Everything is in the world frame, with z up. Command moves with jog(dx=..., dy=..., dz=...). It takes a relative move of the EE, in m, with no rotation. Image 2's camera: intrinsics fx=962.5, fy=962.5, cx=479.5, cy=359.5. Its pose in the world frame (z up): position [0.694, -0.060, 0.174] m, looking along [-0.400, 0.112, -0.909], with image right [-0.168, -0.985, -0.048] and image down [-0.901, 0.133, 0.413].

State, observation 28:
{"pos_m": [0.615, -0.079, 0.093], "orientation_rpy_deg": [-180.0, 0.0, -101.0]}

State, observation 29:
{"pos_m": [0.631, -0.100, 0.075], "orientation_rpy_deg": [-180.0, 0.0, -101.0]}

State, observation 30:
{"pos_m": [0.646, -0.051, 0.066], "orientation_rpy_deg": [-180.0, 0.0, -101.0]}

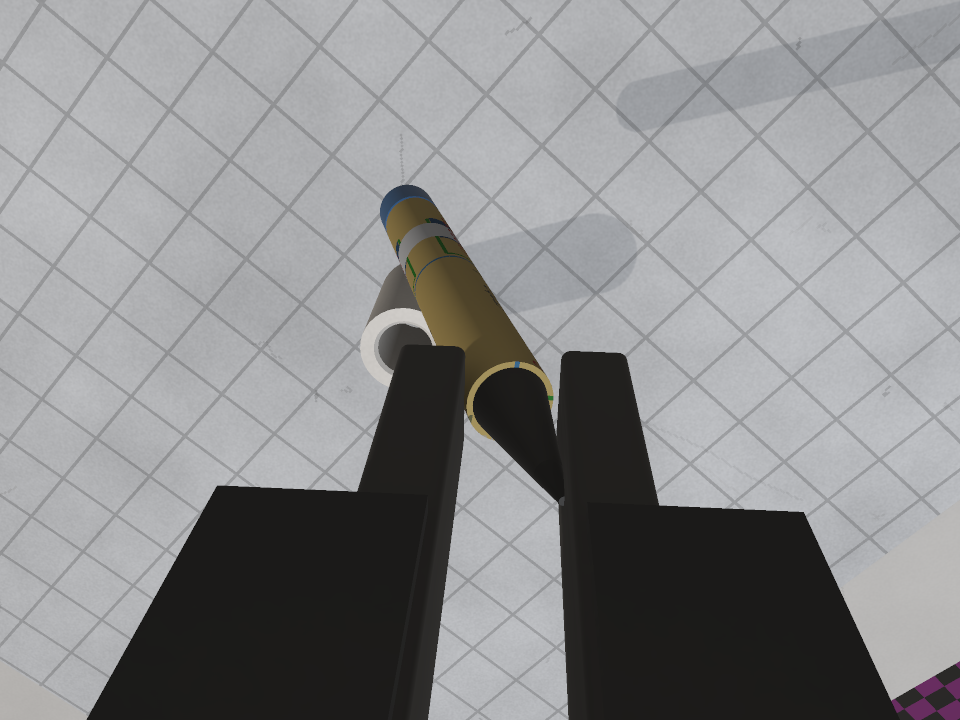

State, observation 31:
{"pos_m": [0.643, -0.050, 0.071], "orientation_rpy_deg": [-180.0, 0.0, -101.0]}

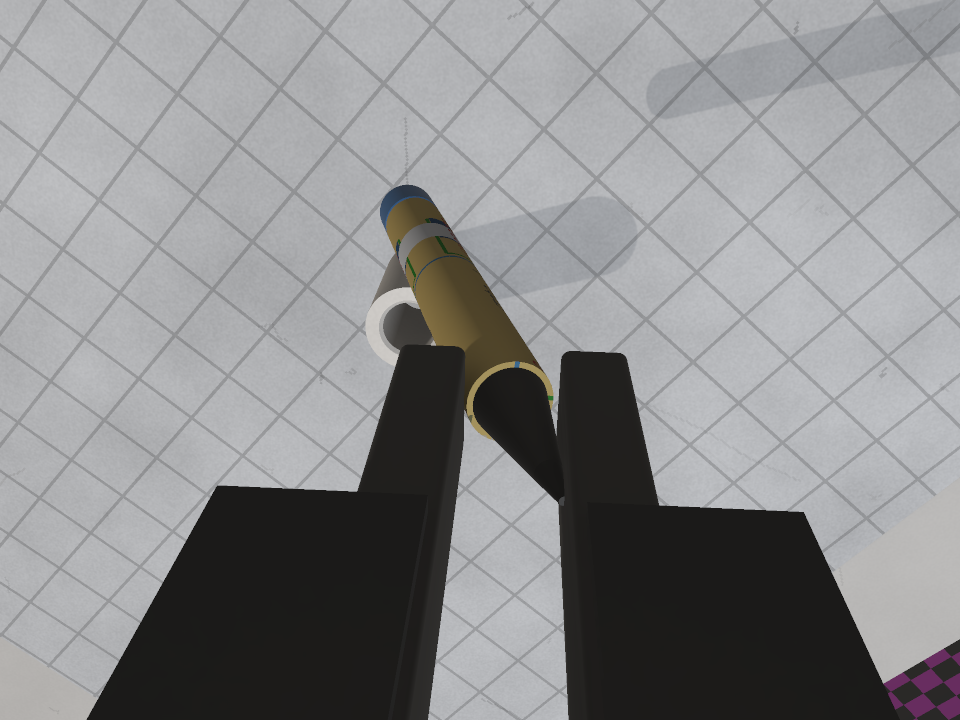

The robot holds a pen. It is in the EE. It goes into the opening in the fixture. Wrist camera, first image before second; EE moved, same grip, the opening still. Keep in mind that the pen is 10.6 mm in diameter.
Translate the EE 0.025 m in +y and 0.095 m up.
jog(dx=0.000, dy=0.025, dz=0.095)

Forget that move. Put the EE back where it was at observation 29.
jog(dx=-0.012, dy=-0.050, dz=0.004)
